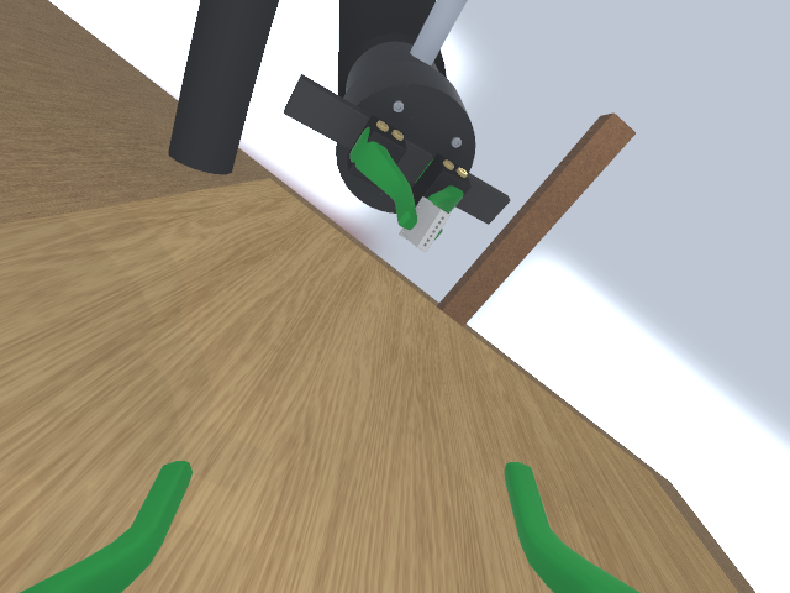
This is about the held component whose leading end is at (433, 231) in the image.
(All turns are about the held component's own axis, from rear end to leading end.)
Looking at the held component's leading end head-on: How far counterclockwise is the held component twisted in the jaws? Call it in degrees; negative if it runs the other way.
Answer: -5
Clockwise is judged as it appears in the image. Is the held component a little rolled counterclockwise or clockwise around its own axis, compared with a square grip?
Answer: clockwise
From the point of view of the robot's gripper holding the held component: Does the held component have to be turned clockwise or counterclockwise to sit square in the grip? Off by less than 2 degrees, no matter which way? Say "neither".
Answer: clockwise
